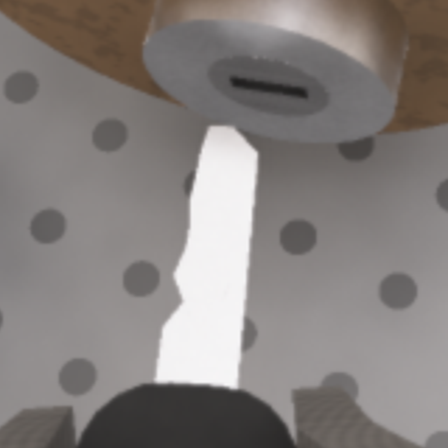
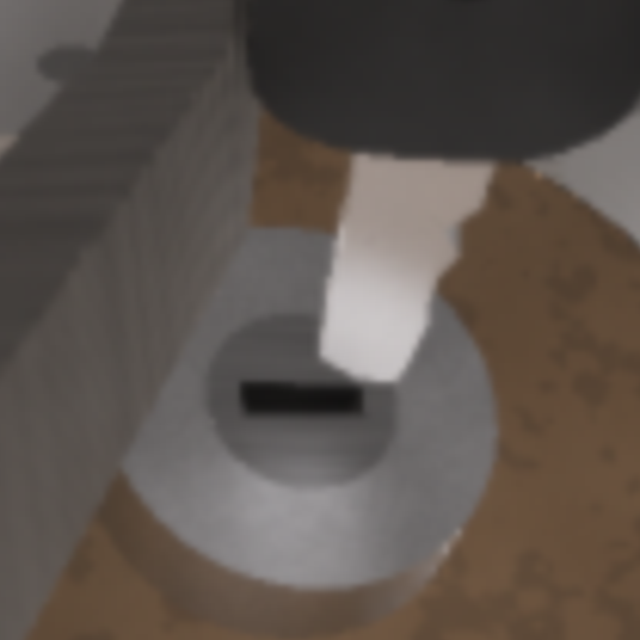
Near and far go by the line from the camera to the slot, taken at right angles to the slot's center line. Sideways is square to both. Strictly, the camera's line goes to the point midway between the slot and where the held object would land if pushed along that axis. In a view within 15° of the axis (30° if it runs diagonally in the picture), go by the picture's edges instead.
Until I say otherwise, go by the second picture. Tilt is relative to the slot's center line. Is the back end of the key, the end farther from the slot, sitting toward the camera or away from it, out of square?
Toward the camera
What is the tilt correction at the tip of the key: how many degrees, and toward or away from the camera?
4.5° toward the camera
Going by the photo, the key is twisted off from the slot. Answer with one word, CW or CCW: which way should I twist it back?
CCW
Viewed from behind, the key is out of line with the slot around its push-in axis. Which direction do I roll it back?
Counterclockwise
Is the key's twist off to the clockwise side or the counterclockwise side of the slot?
clockwise
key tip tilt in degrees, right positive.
6.7
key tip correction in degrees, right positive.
-6.7
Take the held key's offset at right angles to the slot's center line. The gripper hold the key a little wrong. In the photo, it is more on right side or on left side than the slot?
Right side
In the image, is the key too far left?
No
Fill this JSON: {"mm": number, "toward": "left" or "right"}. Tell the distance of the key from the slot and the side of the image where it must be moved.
{"mm": 4, "toward": "left"}
